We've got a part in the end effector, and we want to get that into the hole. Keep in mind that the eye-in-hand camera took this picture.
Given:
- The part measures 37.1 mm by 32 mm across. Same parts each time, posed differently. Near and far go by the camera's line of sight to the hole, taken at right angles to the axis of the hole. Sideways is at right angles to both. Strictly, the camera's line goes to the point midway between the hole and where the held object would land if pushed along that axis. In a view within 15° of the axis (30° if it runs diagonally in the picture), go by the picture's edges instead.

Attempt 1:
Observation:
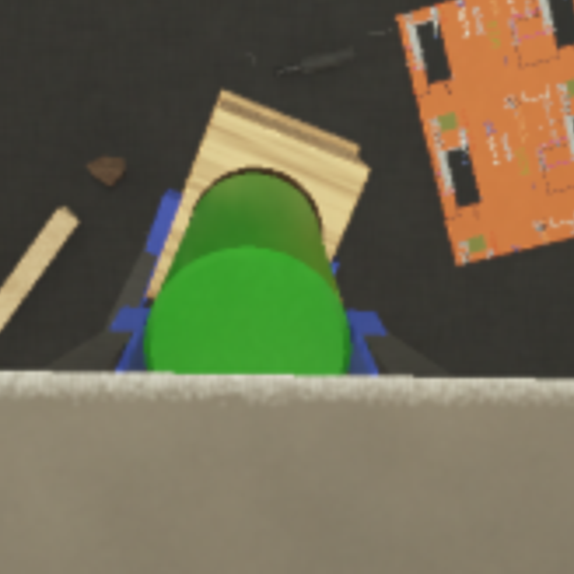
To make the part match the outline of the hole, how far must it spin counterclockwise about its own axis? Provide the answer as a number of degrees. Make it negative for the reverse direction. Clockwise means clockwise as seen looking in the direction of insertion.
0.0
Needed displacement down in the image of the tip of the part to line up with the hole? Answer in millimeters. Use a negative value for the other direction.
0.2
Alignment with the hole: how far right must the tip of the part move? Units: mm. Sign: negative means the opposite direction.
0.4
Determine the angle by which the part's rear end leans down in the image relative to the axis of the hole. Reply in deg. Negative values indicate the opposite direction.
0.0
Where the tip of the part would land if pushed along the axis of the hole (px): x=253, y=233
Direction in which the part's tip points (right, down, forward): [0.00, -0.27, 0.96]

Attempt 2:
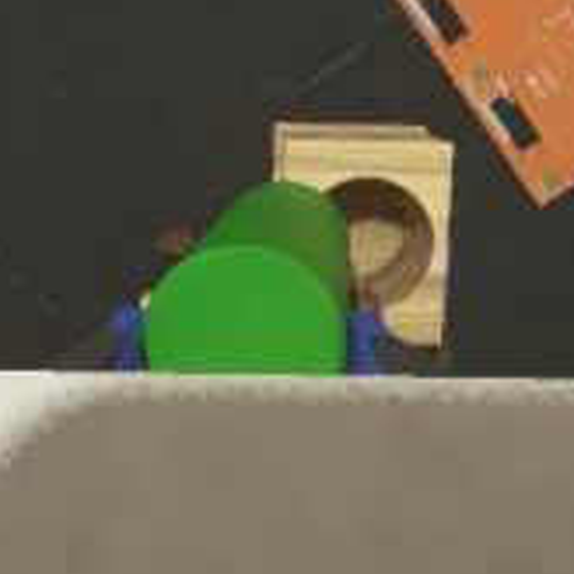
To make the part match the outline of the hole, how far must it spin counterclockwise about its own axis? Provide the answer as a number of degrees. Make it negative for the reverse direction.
-12.9
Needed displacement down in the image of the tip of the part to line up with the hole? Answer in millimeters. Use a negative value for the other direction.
0.4
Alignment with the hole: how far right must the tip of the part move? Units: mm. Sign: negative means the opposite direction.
20.1
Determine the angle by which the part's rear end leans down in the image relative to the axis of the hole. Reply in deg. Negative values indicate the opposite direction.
0.4
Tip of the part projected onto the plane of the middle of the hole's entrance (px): x=284, y=243
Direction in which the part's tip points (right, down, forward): [0.09, -0.24, 0.97]

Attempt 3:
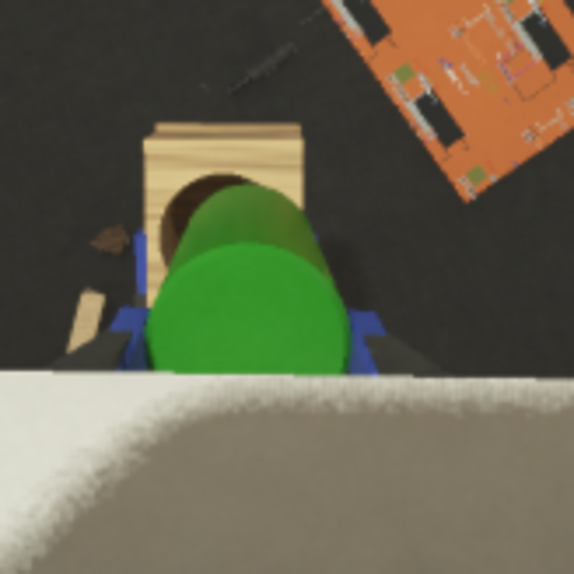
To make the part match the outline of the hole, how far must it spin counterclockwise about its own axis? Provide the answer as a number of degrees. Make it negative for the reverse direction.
0.7
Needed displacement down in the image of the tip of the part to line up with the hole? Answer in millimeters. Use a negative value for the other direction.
-0.1
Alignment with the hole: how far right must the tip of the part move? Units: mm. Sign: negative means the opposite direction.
-6.6
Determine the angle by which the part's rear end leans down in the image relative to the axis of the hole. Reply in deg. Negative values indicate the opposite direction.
-0.3
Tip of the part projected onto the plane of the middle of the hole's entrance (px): x=249, y=239
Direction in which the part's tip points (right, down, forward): [-0.01, -0.23, 0.97]

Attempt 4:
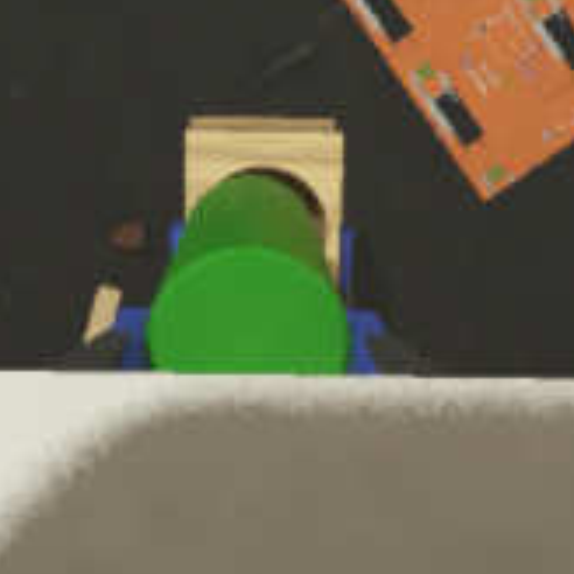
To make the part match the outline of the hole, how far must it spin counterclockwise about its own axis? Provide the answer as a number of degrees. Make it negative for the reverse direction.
12.3
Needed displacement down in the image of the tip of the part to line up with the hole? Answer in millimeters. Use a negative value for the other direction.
0.3
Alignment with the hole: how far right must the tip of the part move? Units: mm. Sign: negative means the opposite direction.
3.2
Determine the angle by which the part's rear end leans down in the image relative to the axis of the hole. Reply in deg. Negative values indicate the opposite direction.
1.3
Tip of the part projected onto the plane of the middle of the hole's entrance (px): x=250, y=231
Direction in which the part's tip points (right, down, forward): [-0.01, -0.26, 0.97]

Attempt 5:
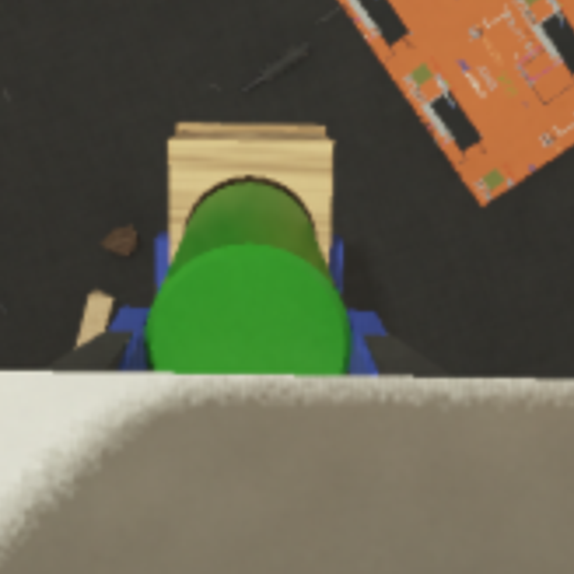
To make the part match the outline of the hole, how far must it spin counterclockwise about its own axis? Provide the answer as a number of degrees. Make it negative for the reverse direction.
0.0
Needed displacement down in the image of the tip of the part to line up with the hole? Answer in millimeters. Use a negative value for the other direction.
0.0
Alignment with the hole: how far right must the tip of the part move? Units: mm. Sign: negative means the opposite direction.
0.0
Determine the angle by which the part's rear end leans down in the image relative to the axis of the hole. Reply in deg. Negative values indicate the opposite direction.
0.0
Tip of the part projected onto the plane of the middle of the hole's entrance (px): x=249, y=243
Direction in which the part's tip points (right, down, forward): [-0.01, -0.24, 0.97]

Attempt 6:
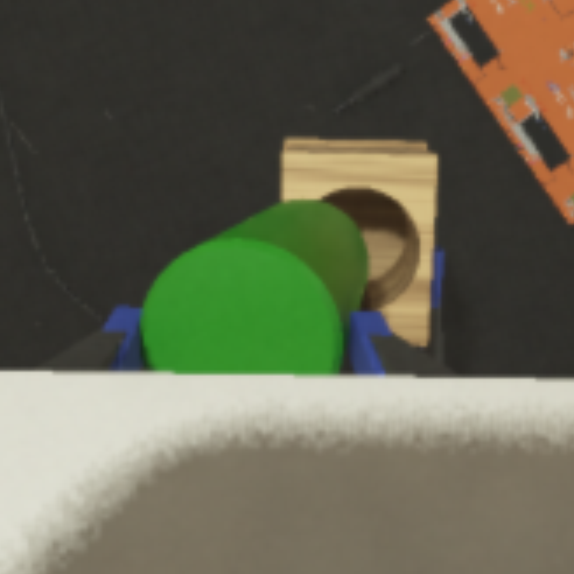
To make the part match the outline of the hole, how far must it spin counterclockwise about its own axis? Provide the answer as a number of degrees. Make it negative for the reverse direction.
-2.5
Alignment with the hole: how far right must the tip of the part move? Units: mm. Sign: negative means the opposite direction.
13.4
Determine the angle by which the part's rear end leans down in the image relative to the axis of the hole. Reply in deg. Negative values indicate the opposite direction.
-1.5
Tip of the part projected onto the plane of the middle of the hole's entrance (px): x=305, y=251
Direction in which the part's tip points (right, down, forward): [0.15, -0.19, 0.97]

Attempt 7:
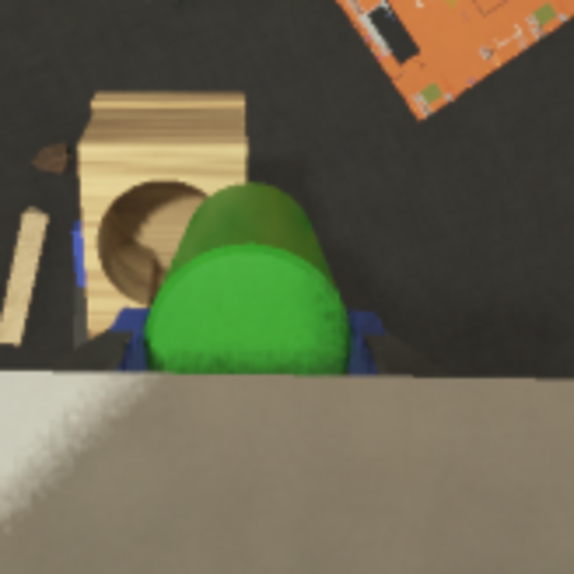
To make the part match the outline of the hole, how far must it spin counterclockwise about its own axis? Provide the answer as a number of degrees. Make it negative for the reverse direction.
-7.8
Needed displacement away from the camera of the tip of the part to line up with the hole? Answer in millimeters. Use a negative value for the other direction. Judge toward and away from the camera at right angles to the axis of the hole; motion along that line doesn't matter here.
1.0
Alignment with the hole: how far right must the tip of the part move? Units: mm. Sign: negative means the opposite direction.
-20.7
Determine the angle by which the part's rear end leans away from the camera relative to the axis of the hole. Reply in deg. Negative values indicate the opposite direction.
-9.2
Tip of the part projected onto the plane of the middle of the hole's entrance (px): x=248, y=241
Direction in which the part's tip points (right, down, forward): [-0.01, -0.24, 0.97]

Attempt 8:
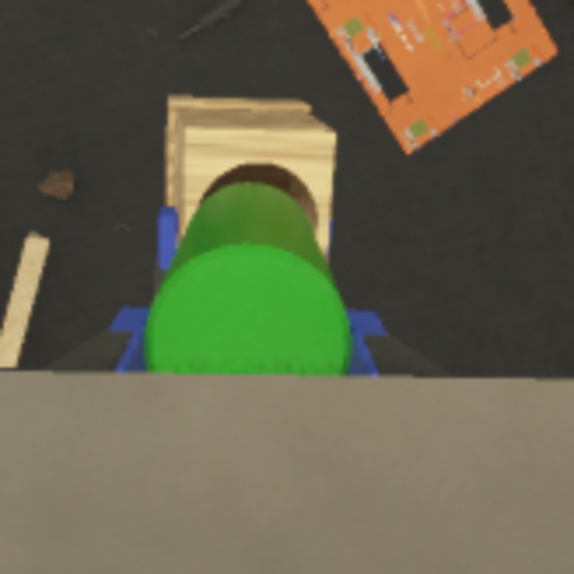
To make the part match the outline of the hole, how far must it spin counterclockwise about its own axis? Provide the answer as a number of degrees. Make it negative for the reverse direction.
25.0
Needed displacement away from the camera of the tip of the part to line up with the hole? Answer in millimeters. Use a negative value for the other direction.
3.6
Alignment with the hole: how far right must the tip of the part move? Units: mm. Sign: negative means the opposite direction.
4.7
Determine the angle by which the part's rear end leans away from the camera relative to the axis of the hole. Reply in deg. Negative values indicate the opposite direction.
-8.2
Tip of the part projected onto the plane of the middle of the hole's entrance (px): x=235, y=221
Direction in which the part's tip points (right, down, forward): [-0.01, -0.24, 0.97]
